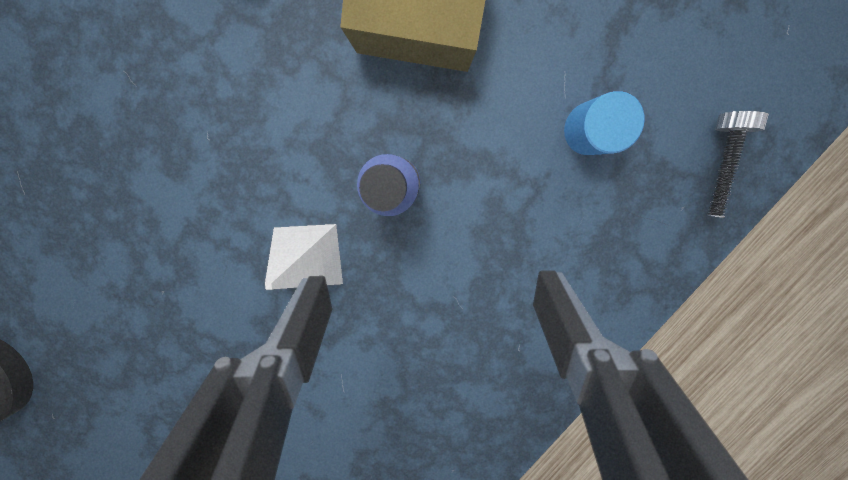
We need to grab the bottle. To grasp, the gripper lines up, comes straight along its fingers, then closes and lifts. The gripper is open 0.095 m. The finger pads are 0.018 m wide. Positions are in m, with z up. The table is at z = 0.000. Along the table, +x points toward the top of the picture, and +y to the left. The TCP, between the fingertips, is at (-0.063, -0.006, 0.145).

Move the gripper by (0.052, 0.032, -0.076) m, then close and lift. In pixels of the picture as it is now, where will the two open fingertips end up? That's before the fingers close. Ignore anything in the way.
(308, 175) and (455, 171)

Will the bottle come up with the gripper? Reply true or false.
true

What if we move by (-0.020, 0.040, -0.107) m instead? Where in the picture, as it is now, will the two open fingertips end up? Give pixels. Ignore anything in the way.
(317, 268) and (439, 266)

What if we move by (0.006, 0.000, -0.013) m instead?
(335, 272) and (528, 267)
